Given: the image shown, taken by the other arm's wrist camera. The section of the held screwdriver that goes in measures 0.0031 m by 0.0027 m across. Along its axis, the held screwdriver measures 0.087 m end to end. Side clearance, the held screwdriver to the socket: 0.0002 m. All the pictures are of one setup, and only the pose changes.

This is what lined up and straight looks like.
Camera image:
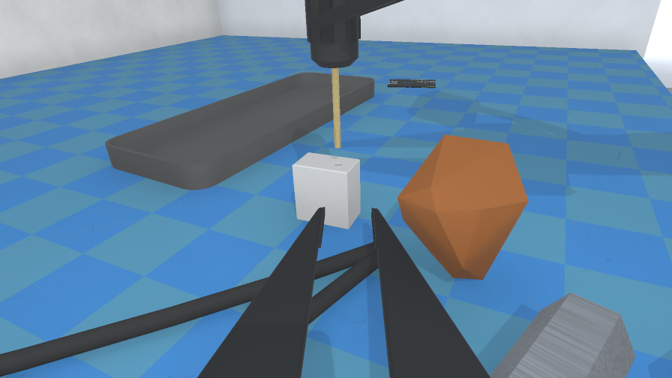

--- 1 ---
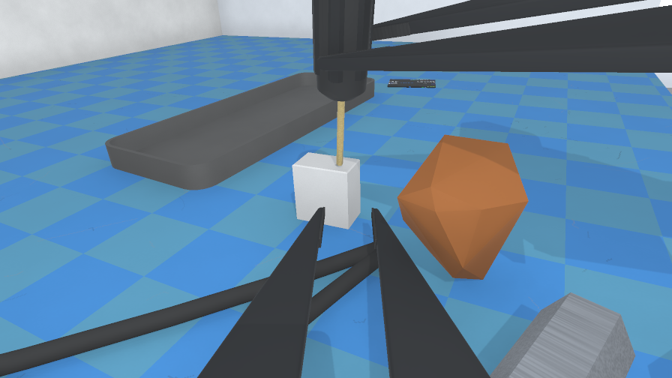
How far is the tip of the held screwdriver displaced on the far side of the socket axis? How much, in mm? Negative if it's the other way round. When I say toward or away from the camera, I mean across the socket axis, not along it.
-3
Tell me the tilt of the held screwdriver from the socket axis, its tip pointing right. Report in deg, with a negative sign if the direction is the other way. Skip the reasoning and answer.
-3
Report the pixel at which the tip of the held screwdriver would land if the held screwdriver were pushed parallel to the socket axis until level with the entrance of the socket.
(339,166)
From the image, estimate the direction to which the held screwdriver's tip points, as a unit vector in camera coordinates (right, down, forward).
[-0.02, 0.73, 0.68]
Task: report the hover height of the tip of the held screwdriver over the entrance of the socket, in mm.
1 mm

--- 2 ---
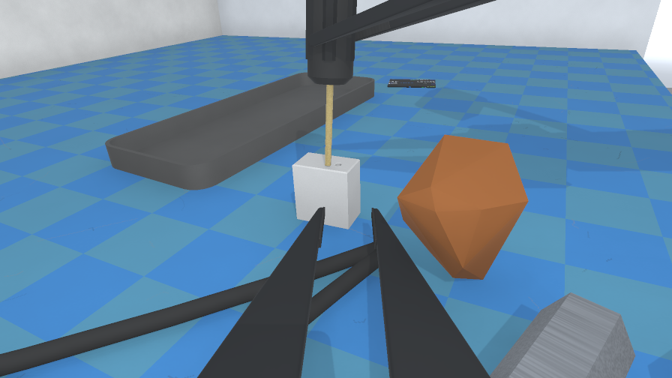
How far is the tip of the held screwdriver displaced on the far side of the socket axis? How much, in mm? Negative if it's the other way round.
-2
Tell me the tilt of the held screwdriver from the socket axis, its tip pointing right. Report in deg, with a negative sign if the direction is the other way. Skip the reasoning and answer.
-4
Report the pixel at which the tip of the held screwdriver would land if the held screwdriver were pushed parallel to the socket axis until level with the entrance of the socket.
(328,166)
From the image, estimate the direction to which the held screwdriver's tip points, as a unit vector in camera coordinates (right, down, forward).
[-0.03, 0.94, 0.34]
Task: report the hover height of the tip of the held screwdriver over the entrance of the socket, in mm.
1 mm

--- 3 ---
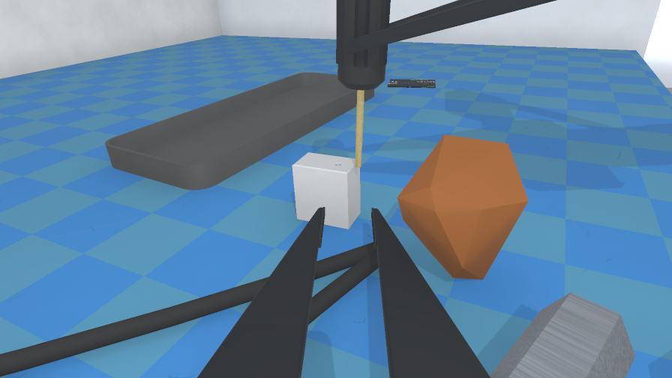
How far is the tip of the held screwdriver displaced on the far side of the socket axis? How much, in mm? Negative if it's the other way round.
-3
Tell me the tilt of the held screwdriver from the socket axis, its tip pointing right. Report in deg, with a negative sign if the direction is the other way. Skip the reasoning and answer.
-2
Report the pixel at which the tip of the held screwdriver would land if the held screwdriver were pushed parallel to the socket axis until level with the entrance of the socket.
(358,167)
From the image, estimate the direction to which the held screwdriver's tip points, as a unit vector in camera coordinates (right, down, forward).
[-0.01, 0.88, 0.47]
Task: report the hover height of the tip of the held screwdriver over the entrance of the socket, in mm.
0 mm

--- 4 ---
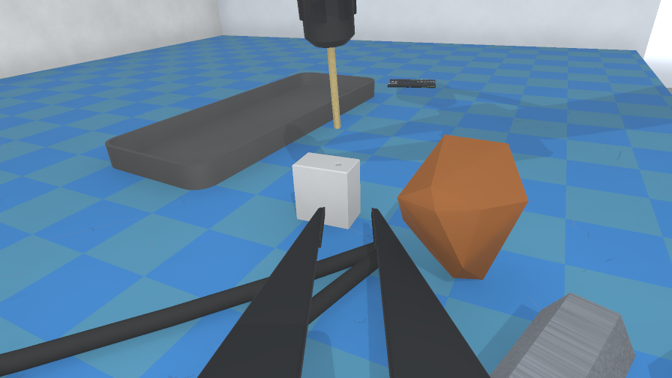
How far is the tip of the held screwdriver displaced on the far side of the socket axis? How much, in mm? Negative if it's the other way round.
-2
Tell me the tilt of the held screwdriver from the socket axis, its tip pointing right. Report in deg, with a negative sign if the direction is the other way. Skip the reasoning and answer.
3
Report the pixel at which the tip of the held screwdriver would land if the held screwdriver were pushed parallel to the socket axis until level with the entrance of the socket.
(338,166)
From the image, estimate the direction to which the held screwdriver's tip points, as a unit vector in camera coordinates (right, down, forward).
[0.07, 0.81, 0.58]
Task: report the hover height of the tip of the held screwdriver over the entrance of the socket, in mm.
19 mm

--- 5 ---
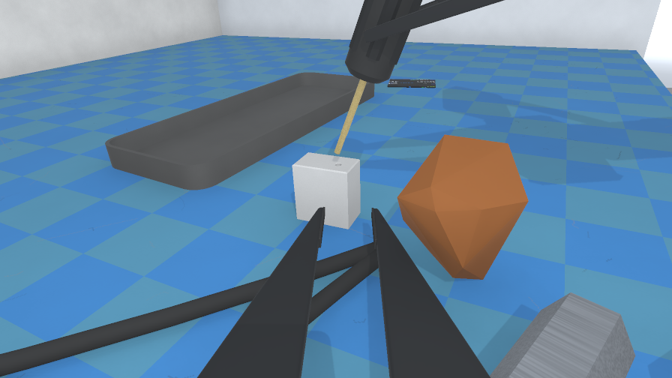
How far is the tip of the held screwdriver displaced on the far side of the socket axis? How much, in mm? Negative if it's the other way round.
-1
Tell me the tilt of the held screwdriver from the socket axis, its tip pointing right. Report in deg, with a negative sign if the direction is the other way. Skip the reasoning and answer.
-20
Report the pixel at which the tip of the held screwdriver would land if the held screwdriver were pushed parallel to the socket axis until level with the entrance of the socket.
(337,165)
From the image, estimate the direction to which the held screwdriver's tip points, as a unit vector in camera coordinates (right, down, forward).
[-0.32, 0.81, 0.49]
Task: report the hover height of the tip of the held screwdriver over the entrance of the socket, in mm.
6 mm

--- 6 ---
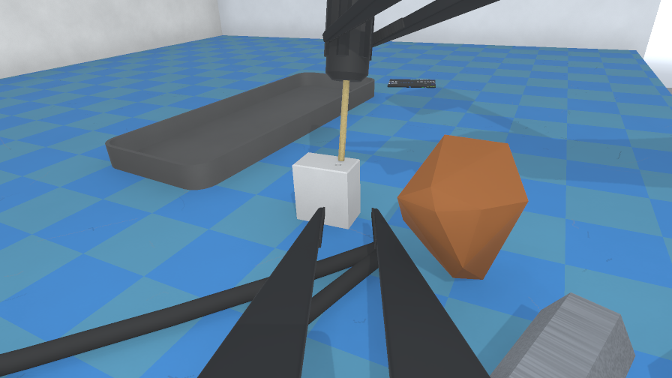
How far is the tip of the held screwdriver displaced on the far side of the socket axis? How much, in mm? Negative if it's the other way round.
3
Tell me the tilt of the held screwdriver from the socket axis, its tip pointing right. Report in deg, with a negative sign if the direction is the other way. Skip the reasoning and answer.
-5
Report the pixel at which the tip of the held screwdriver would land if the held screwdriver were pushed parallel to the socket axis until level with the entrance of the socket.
(341,161)
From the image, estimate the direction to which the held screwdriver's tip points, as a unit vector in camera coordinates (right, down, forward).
[-0.06, 0.98, 0.18]
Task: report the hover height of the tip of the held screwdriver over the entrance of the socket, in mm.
1 mm

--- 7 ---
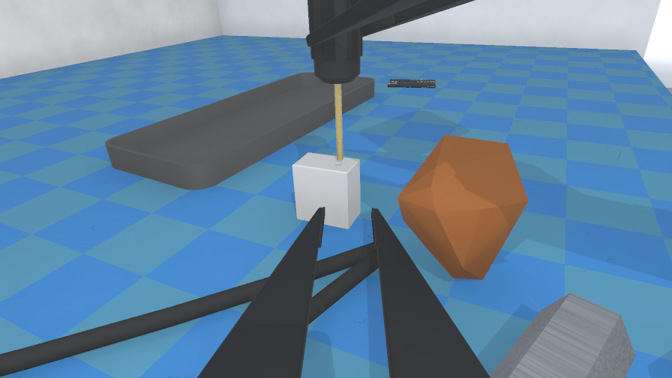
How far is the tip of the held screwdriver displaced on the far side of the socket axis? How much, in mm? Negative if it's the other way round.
3
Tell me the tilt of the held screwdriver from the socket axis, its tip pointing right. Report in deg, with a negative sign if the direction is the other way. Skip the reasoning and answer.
0
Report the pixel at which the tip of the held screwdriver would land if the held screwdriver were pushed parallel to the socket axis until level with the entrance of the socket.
(340,162)
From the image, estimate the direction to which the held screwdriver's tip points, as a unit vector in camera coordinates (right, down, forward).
[0.03, 0.88, 0.47]
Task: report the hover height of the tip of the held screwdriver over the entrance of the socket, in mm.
2 mm
